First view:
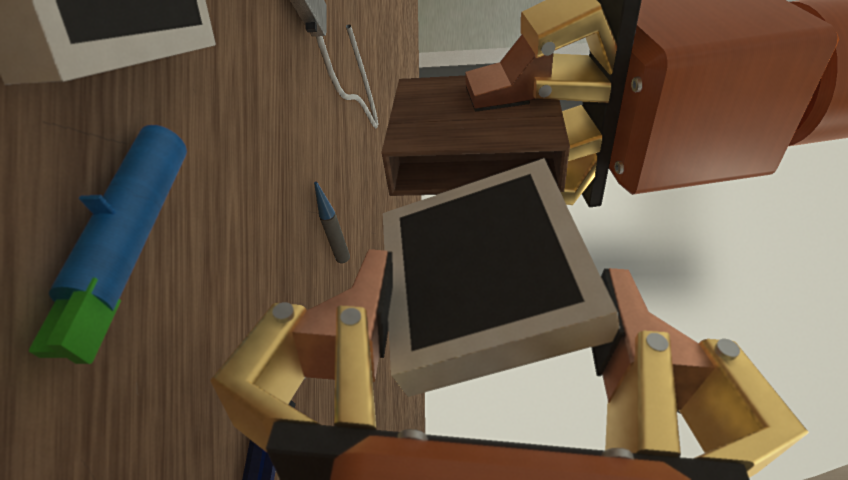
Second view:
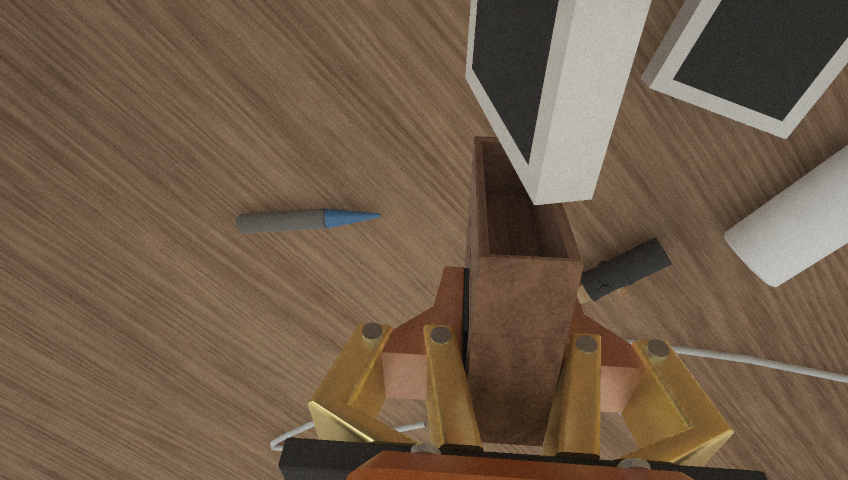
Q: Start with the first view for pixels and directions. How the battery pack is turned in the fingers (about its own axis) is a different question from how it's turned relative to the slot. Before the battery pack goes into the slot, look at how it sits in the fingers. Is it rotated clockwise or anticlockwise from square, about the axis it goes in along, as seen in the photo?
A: It's rotated anticlockwise from square.
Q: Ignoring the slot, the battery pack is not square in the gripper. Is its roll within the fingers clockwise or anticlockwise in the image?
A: Anticlockwise
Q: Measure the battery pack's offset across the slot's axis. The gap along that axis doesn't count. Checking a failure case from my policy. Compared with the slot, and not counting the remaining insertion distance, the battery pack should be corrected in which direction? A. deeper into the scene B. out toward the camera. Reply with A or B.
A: B
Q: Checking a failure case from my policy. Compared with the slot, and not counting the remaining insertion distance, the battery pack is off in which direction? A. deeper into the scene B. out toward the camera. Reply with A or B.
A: A
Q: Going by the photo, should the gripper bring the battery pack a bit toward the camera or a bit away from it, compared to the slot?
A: A bit toward the camera, 1 mm.
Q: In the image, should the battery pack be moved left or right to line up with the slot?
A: Right
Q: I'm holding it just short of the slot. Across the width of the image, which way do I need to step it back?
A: To the right.
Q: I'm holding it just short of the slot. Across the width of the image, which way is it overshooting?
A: To the left.
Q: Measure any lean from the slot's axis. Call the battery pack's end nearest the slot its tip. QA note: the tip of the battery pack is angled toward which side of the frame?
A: Left
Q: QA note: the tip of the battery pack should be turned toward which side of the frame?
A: Right
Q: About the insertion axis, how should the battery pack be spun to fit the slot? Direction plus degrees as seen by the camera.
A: CW 14°
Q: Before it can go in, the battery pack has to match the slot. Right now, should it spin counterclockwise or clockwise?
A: clockwise
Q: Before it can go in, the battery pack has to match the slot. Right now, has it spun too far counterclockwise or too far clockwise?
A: counterclockwise
